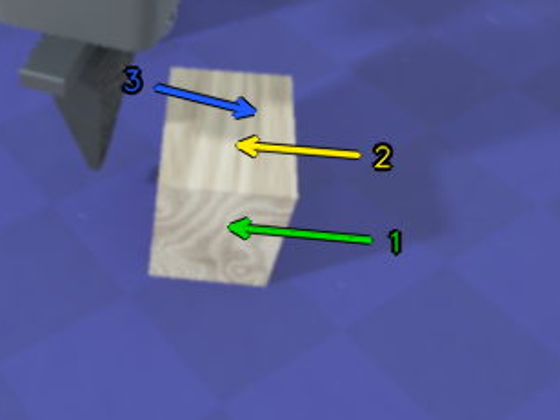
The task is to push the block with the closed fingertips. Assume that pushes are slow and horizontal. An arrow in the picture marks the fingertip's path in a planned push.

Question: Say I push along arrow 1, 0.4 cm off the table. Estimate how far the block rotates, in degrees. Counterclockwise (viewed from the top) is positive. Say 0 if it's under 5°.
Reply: -14
